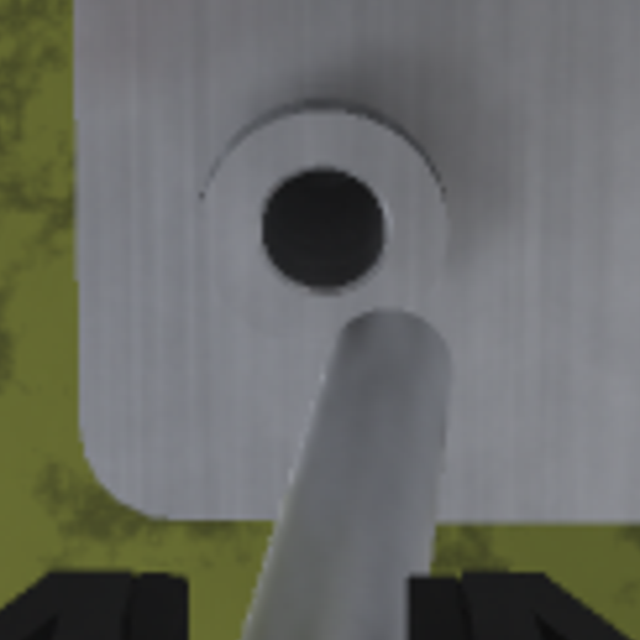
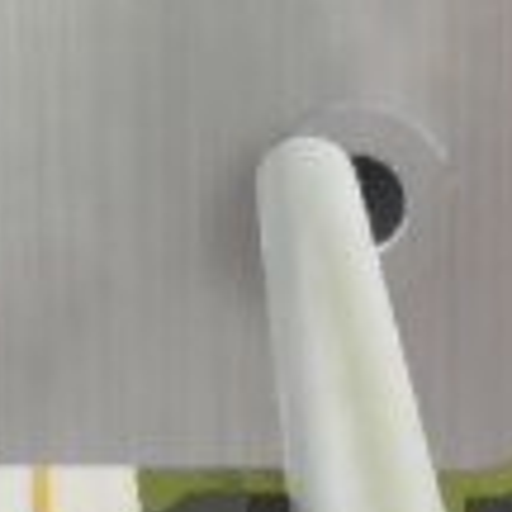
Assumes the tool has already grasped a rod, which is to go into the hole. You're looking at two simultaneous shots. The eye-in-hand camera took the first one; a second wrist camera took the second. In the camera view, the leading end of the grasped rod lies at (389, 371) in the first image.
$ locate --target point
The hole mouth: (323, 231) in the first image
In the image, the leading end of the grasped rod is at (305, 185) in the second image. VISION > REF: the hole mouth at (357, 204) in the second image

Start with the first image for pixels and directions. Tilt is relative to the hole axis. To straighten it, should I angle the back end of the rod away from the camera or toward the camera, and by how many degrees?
Away from the camera, 4 degrees
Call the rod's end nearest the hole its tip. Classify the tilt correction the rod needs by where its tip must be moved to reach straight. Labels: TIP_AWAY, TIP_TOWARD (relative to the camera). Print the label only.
TIP_TOWARD
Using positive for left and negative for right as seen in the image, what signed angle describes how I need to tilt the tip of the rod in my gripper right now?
5°
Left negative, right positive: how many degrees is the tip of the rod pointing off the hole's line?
5°
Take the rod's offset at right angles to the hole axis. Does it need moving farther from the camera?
No.
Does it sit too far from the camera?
Yes.
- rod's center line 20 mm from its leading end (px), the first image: (367, 475)
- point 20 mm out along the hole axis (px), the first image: (327, 329)
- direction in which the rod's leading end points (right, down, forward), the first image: [0.13, -0.09, 0.99]
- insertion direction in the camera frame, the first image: [0.03, -0.16, 0.99]
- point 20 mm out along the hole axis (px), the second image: (354, 278)
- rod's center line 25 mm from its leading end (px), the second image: (328, 310)
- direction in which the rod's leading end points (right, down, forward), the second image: [-0.06, -0.21, 0.98]
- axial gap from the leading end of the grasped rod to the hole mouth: 12.6 mm
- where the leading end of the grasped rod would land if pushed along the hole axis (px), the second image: (311, 145)
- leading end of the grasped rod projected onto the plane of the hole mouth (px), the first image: (382, 306)
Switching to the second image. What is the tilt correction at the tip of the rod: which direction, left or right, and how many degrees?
Right, 5°
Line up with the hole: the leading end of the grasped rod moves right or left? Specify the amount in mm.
right, 3.7 mm
